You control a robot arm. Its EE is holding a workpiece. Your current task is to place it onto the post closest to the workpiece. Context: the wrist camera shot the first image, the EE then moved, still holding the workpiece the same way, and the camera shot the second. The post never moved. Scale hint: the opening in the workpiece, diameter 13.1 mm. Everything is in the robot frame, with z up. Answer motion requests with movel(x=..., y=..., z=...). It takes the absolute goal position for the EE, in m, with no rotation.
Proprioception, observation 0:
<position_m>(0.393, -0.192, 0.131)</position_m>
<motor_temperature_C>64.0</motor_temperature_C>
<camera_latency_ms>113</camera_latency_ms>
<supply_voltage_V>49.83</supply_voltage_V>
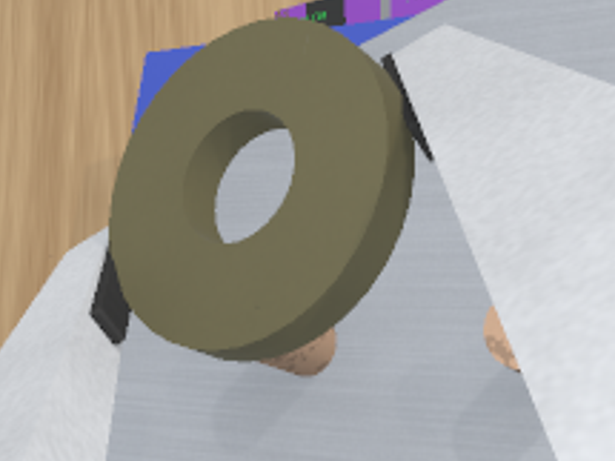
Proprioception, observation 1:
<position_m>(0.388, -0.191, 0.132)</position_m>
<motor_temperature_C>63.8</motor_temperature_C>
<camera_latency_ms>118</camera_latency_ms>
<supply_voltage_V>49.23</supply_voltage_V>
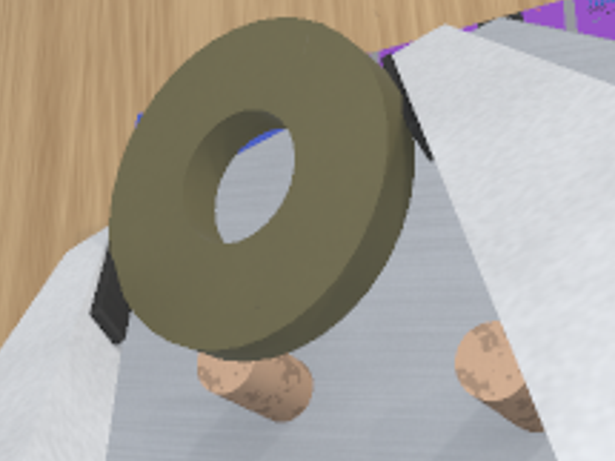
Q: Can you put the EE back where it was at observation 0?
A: movel(x=0.393, y=-0.192, z=0.131)
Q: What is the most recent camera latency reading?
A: 118 ms
